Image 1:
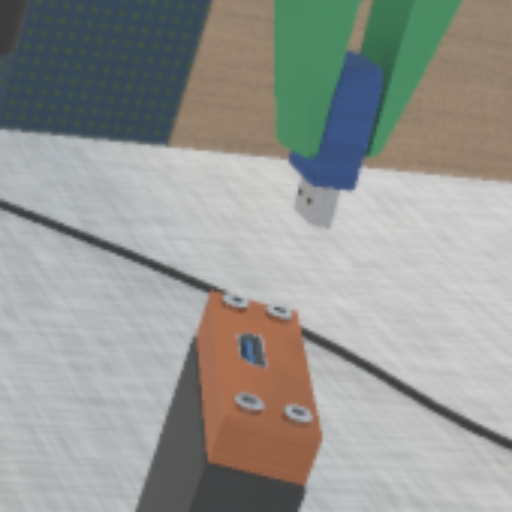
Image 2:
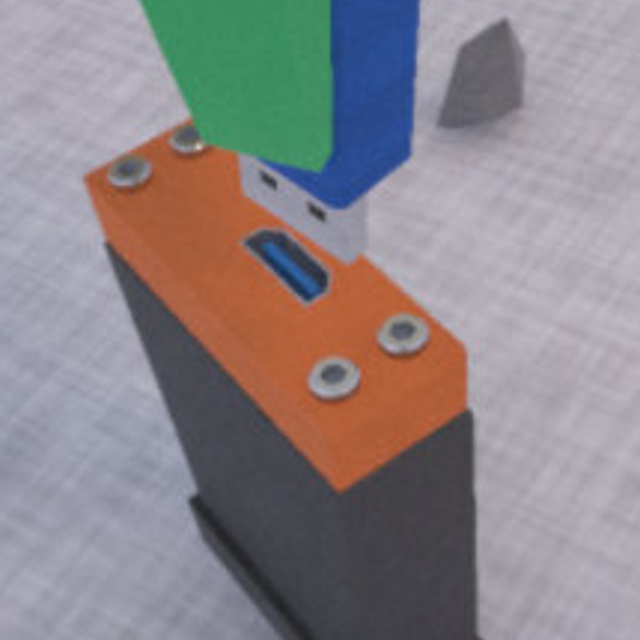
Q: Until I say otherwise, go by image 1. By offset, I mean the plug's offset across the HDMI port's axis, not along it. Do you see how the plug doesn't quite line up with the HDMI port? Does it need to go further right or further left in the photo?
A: It needs to go further left.

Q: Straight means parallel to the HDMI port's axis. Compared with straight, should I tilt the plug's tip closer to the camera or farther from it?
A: Farther from the camera.

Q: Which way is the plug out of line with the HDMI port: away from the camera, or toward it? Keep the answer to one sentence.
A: It is out of line away from the camera.

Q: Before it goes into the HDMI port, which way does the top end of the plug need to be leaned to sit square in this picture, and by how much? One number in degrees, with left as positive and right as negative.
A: -4.4°
